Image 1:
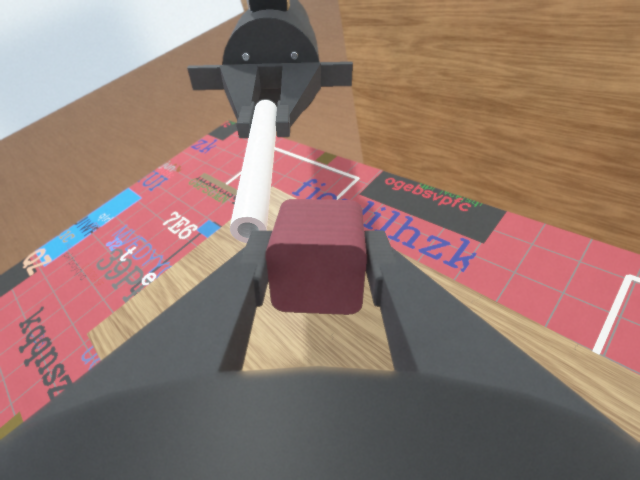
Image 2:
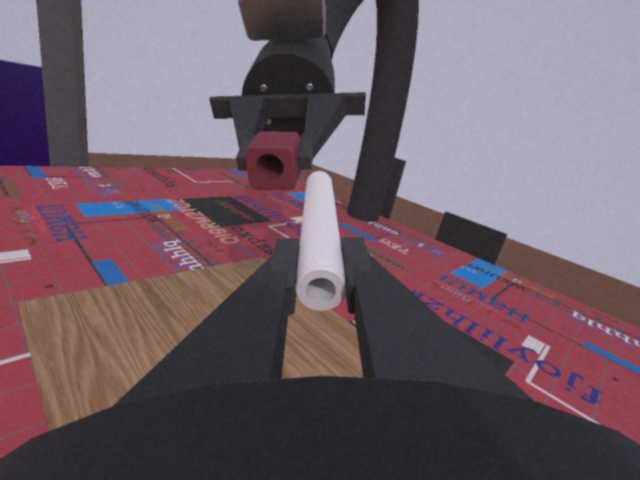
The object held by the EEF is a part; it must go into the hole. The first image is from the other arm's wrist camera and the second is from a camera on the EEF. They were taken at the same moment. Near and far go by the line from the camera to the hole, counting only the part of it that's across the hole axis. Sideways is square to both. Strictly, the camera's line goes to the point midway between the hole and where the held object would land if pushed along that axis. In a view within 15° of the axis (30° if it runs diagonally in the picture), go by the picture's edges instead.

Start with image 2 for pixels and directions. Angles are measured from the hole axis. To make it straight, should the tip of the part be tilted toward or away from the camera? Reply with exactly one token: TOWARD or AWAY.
TOWARD
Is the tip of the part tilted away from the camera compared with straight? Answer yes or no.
yes
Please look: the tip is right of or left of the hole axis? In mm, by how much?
28.5 mm right
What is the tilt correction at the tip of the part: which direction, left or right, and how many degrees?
Right, 1.6°
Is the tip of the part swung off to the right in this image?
No.
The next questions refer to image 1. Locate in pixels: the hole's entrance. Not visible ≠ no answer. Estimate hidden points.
[321, 228]
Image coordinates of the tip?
[248, 230]
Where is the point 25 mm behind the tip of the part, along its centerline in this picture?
[254, 191]
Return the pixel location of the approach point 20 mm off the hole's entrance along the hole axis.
[324, 201]
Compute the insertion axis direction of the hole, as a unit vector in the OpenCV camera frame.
[-0.06, 0.56, -0.83]
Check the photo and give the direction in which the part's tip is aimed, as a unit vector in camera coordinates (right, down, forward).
[0.04, 0.70, -0.72]
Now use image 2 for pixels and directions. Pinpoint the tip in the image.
[319, 183]
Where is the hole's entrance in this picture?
[269, 167]
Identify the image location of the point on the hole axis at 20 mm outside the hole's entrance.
[261, 183]
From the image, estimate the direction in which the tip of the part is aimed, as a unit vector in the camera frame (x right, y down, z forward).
[0.00, -0.42, 0.91]
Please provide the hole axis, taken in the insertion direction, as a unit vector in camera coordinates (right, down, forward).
[0.10, -0.57, 0.82]
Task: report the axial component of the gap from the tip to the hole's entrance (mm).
6.7
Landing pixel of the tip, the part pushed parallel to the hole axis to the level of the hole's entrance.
[320, 178]
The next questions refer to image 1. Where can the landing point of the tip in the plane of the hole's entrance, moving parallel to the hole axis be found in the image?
[244, 240]
